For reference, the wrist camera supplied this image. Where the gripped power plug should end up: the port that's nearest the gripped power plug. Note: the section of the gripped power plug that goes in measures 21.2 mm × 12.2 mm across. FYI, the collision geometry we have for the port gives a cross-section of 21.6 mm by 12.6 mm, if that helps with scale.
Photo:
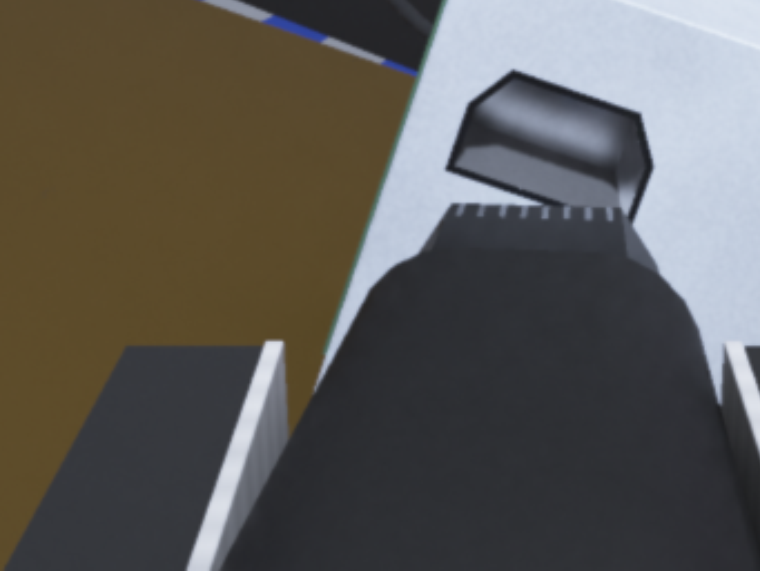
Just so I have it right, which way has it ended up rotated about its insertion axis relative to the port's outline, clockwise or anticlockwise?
Anticlockwise

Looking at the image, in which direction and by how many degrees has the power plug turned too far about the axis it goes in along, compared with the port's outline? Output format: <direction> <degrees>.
counterclockwise 19

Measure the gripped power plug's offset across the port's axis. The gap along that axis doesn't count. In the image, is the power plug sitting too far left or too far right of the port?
Left

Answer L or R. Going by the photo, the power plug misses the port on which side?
L

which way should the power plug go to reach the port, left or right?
right

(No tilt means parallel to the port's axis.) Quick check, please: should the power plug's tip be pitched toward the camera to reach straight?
Yes

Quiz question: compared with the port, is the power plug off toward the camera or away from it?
Toward it

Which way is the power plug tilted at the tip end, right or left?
Right

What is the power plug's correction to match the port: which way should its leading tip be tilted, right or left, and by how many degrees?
Left, 2 degrees

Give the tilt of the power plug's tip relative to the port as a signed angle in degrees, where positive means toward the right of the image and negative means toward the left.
+2°
